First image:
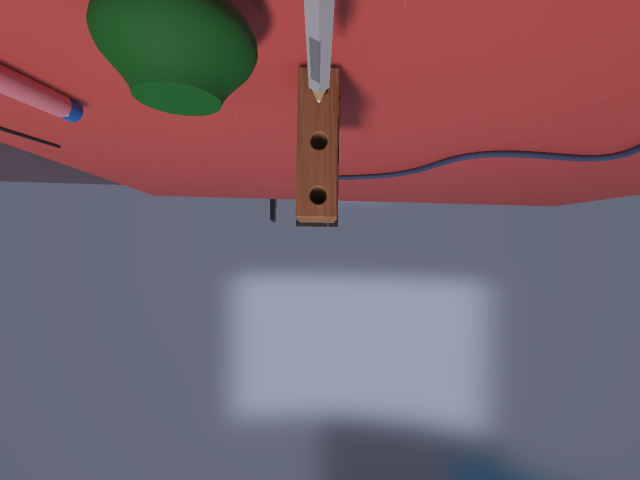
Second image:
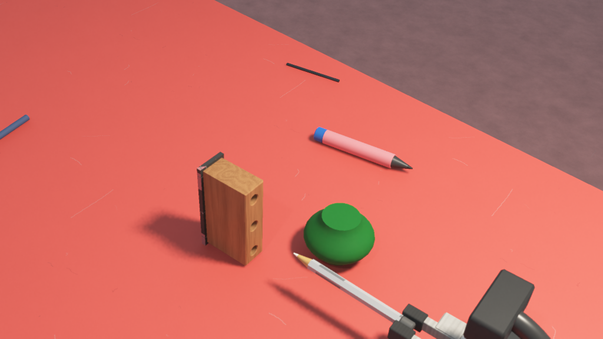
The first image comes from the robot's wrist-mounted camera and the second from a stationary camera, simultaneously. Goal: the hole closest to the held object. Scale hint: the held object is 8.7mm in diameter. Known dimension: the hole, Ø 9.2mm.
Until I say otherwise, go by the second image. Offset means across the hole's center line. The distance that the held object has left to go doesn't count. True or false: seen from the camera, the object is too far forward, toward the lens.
False
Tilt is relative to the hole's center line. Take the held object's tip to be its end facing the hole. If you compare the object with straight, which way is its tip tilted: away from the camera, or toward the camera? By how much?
Toward the camera, 2 degrees
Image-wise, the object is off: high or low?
Low
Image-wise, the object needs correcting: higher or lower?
Higher
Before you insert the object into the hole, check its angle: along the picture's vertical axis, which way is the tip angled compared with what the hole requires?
Up
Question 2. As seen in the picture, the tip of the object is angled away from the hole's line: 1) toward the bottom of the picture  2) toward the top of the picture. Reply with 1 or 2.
2
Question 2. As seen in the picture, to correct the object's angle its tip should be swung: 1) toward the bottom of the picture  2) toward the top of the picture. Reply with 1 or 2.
1
